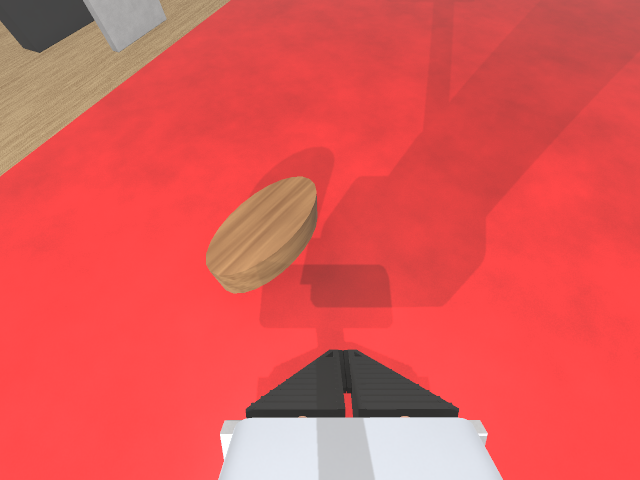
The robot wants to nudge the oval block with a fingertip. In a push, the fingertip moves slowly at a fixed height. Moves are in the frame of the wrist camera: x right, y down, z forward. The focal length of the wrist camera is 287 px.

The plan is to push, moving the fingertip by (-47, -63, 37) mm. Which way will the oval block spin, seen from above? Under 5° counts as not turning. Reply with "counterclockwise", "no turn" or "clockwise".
clockwise

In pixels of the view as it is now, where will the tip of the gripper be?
(263, 230)

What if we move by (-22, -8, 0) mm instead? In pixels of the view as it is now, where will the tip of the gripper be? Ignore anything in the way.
(298, 336)

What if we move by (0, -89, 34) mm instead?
(338, 189)
